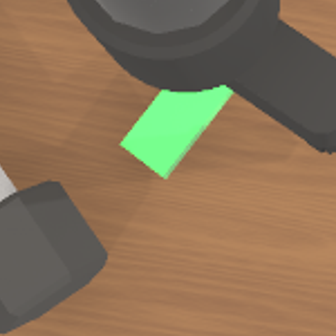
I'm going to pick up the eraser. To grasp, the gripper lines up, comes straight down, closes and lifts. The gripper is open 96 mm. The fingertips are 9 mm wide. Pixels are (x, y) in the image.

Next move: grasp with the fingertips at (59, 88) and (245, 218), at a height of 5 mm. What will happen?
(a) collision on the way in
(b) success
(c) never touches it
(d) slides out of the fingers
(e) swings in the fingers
b
